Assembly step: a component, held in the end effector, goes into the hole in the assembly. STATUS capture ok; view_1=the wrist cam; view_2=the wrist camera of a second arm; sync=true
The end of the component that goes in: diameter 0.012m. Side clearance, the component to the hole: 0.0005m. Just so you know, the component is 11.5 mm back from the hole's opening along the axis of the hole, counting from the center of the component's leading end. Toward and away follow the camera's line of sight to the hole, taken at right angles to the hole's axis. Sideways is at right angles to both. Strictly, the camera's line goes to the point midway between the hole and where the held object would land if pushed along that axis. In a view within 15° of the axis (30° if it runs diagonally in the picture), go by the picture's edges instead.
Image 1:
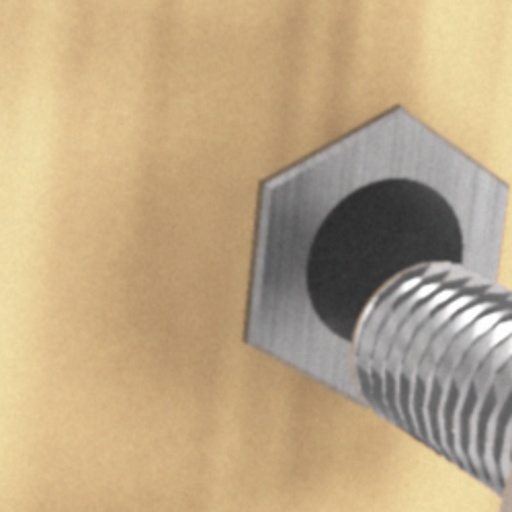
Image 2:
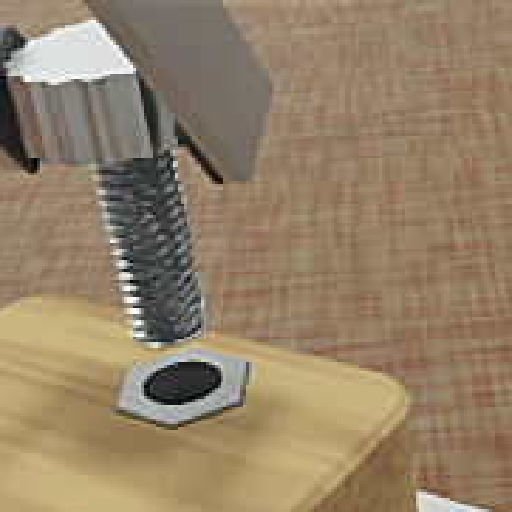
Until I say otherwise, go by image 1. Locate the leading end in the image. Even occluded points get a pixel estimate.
(424, 341)
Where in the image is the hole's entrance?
(387, 262)
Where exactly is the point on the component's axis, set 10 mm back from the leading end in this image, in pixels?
(501, 386)
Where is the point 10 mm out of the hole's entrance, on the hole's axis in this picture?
(455, 300)
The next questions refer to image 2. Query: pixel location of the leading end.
(170, 331)
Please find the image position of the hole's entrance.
(182, 382)
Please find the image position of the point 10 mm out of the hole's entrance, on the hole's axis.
(172, 327)
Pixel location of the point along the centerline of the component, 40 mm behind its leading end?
(114, 72)
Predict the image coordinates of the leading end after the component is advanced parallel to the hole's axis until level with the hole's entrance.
(182, 394)
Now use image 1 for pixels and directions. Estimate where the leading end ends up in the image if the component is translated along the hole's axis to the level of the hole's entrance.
(347, 293)
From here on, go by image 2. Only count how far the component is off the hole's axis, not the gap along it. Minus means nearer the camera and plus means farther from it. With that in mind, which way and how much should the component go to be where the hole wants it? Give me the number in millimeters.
+3.8 mm
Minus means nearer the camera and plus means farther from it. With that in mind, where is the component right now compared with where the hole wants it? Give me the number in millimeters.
-3.8 mm
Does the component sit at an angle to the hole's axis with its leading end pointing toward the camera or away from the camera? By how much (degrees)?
toward, 0.7 degrees
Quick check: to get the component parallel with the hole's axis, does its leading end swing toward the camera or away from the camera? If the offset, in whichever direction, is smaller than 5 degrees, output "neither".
neither
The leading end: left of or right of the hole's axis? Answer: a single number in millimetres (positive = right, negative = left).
-0.4
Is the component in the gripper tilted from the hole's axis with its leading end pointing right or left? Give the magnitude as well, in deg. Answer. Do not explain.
right, 1.0 degrees
